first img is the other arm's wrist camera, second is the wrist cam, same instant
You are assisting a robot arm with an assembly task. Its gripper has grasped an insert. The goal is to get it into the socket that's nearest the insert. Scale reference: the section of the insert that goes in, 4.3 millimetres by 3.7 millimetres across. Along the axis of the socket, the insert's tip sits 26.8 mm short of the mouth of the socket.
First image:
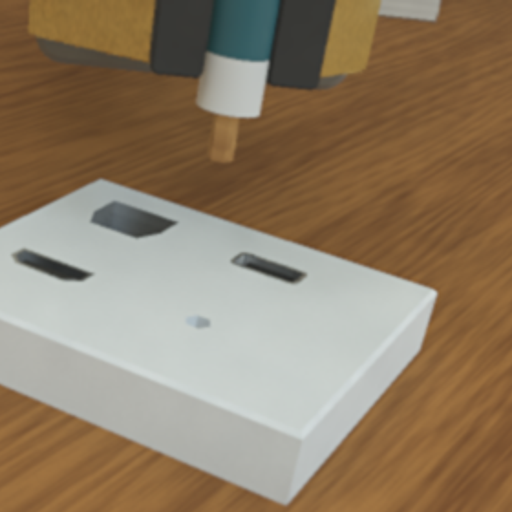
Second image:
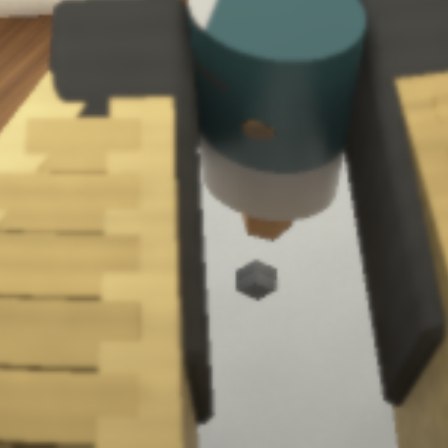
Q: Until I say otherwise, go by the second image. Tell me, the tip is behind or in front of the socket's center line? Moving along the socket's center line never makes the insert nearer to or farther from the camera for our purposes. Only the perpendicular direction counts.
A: In front
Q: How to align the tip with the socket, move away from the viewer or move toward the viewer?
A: Away
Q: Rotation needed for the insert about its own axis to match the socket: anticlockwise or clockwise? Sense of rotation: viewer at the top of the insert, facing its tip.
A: Clockwise
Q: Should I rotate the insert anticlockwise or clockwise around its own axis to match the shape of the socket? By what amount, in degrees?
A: Clockwise, 12 deg
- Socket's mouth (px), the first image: x=198, y=321
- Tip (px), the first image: x=219, y=158
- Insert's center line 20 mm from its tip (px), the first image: x=241, y=24
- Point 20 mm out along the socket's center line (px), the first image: x=216, y=210
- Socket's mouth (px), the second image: x=256, y=279
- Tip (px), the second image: x=267, y=219
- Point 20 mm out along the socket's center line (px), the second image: x=259, y=206
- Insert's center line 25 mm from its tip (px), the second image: x=274, y=56
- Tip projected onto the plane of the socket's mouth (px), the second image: x=261, y=317
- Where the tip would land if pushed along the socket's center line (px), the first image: x=195, y=309
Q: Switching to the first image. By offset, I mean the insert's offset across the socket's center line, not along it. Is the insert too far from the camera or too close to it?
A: Too far from the camera, by 4.4 mm.
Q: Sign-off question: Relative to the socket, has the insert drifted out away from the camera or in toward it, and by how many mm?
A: Out away from the camera, 4.4 mm
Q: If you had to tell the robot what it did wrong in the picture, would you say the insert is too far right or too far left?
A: I'd say it's too far left.
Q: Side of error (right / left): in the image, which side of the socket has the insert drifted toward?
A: Left
